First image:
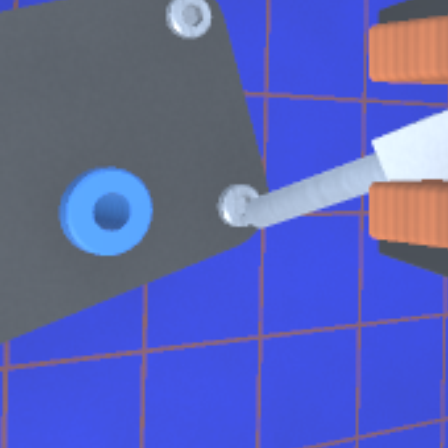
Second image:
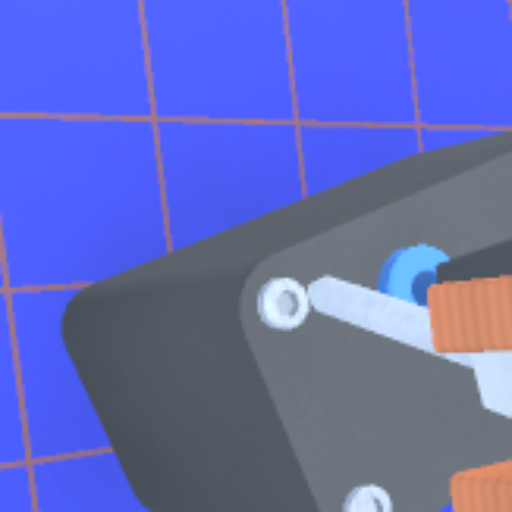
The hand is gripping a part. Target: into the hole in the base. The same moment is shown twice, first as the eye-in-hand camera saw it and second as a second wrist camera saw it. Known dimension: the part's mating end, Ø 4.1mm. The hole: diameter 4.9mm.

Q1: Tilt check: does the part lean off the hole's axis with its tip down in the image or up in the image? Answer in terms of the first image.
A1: down
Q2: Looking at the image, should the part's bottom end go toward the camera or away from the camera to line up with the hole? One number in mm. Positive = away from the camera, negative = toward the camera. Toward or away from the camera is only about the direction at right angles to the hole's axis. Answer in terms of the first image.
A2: -17.5
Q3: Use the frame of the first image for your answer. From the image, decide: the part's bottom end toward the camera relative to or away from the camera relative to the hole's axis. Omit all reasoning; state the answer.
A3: away
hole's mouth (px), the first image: (112, 211)
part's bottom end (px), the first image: (250, 216)
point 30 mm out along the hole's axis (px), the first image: (231, 228)
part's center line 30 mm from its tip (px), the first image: (386, 168)
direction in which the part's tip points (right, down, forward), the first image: [-0.67, 0.24, 0.70]
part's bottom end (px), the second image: (315, 290)
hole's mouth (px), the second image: (427, 289)
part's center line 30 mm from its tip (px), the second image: (480, 348)
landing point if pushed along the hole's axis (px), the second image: (300, 292)
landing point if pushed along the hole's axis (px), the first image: (238, 214)
